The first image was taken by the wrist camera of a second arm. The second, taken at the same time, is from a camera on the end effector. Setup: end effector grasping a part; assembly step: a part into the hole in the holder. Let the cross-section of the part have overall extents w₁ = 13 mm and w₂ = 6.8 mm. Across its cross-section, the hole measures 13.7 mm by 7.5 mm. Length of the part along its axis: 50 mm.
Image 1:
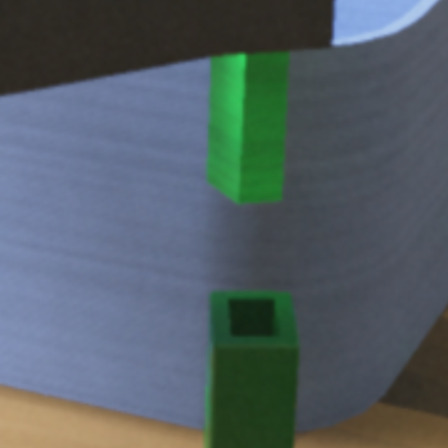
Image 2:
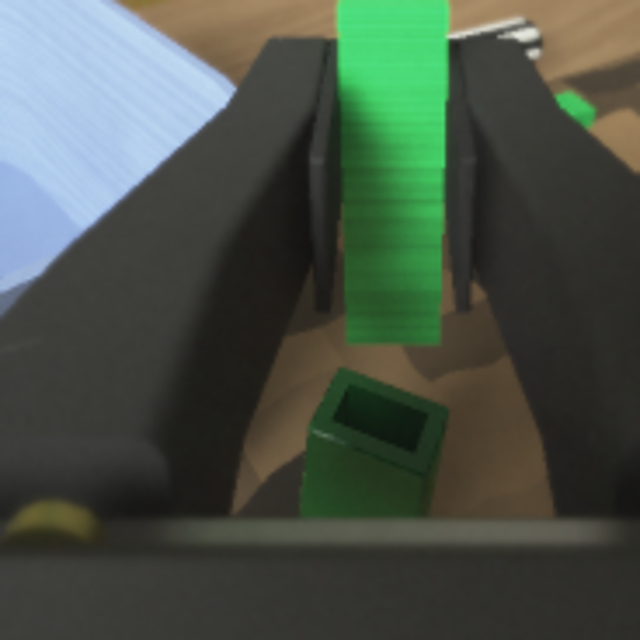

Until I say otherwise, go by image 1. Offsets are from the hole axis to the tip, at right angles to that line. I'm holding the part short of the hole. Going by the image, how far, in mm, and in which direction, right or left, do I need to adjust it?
2.3 mm, right
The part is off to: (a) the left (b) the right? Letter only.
a
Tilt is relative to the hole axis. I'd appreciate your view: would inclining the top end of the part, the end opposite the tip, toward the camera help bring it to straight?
Yes
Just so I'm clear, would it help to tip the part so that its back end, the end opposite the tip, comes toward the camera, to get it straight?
Yes
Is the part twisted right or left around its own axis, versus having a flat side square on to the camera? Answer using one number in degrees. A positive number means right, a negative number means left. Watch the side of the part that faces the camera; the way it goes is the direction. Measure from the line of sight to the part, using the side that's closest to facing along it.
22.8
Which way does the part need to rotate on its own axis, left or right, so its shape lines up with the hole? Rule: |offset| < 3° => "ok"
Left
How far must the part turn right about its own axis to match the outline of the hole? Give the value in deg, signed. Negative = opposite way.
-19.3
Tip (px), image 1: (243, 190)
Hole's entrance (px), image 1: (253, 317)
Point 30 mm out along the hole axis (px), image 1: (261, 133)
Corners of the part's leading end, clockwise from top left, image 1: (206, 181), (248, 178), (281, 200), (238, 204)
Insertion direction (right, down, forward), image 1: [0.00, 0.87, 0.50]
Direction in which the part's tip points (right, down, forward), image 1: [-0.01, 0.92, 0.39]
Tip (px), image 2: (393, 326)
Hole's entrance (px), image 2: (380, 416)
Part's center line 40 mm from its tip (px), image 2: (393, 72)
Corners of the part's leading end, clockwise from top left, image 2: (348, 309), (437, 309), (439, 344), (346, 344)
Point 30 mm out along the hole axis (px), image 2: (403, 266)
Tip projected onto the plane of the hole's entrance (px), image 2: (377, 430)
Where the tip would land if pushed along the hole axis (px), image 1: (238, 317)
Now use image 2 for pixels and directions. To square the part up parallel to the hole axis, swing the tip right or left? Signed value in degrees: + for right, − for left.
-6.8
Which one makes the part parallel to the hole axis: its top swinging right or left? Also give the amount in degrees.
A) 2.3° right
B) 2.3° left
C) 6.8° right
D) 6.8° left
C
